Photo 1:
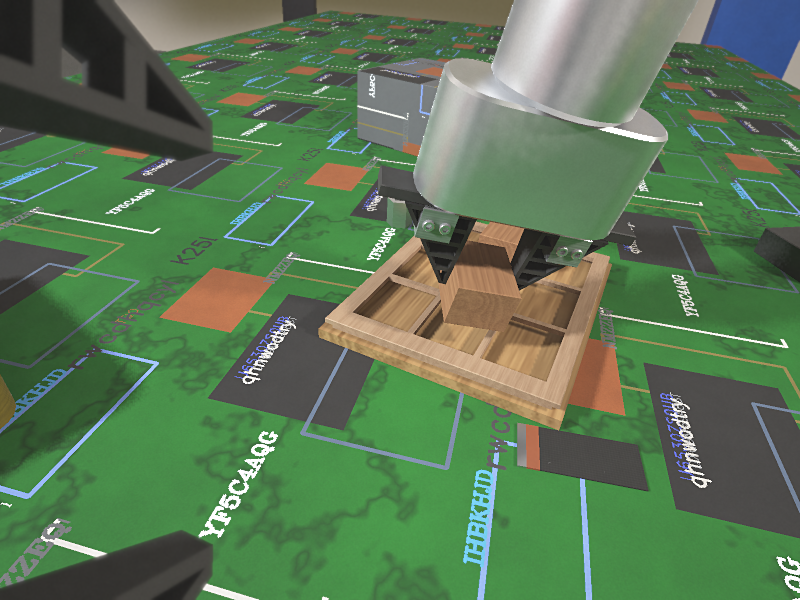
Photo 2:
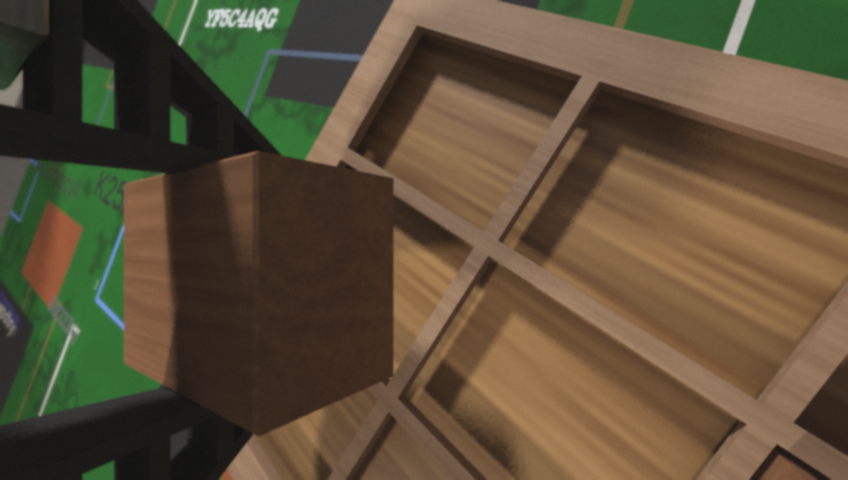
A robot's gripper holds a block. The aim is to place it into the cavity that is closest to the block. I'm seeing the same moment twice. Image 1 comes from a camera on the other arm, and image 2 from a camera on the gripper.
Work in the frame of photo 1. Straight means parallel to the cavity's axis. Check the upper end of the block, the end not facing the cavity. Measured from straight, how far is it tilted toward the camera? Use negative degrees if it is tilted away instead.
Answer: 4°
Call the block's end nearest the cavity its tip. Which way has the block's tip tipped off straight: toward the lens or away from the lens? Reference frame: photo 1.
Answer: Away from the lens, by 4°.
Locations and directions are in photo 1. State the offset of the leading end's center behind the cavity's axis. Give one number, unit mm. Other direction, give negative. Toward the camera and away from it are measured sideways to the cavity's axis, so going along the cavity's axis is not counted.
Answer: +1.3
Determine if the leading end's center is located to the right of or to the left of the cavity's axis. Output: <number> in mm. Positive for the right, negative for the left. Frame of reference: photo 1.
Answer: +3.9
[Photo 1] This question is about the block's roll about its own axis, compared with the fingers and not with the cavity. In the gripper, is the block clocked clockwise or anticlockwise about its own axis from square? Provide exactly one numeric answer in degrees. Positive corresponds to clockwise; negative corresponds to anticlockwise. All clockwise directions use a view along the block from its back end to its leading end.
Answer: 0
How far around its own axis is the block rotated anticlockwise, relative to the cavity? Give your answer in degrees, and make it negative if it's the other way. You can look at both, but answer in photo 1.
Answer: +30
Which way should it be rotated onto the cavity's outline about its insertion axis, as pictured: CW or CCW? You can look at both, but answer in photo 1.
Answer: CW
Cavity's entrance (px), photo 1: [457, 322]
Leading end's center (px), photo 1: [468, 300]
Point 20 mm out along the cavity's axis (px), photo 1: [462, 293]
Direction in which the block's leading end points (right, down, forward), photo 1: [-0.24, 0.73, 0.64]
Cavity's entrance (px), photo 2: [361, 260]
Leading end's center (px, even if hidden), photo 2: [313, 270]
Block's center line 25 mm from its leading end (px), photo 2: [174, 281]
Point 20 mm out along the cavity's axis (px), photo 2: [297, 246]
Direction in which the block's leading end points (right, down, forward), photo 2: [0.58, 0.00, 0.81]
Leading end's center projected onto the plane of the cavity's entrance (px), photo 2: [359, 278]
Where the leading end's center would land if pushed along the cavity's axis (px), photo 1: [464, 322]
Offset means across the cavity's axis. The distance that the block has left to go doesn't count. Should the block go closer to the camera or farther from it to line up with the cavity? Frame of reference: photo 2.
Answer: Farther
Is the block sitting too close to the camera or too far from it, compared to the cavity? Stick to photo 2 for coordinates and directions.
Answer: Too close
